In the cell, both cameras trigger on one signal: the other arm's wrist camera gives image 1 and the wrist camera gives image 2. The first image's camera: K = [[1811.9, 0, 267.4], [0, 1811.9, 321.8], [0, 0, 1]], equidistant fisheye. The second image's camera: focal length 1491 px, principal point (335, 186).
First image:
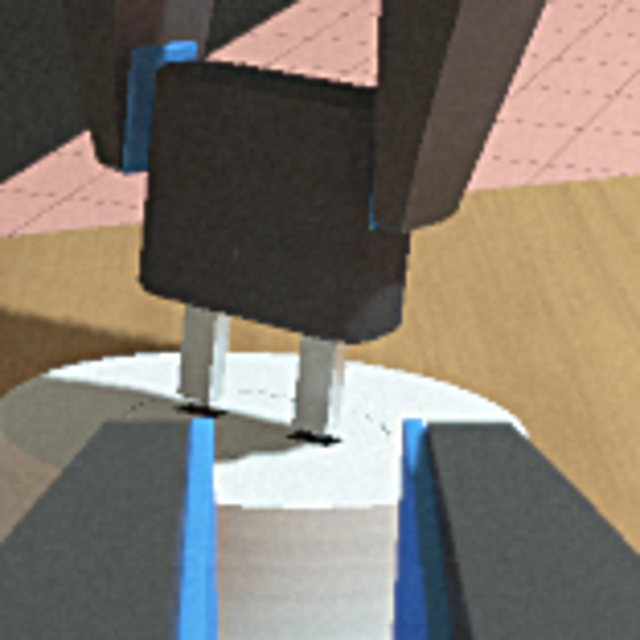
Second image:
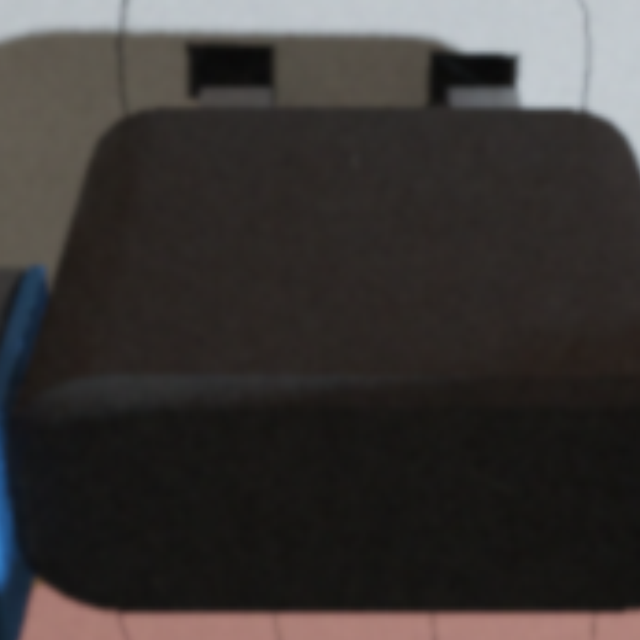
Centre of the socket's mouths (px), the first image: (257, 424)
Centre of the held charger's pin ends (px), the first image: (256, 414)
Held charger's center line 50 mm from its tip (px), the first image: (286, 105)
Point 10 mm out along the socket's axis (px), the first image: (260, 364)
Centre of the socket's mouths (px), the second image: (351, 76)
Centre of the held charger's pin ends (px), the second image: (360, 106)
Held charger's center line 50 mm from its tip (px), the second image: (371, 470)
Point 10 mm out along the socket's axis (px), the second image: (346, 126)
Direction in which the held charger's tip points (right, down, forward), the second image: [0.00, -0.49, 0.87]
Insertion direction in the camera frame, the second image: [0.05, -0.49, 0.87]
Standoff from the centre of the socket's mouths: 2.2 mm
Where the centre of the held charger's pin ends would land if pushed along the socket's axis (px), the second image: (361, 95)
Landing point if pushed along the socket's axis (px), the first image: (255, 427)
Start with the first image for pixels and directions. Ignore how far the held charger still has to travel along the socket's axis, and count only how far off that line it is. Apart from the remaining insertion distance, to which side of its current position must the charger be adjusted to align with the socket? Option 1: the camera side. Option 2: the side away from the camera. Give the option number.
2
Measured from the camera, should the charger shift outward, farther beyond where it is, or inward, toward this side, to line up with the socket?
Outward
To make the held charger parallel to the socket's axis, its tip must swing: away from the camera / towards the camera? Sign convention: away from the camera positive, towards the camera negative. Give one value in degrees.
-1.7
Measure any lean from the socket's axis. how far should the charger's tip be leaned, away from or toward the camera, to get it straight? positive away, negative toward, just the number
-1.7°
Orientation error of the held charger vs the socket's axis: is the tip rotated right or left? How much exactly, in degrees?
Left, 2.4°
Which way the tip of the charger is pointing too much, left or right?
It points too much to the left.
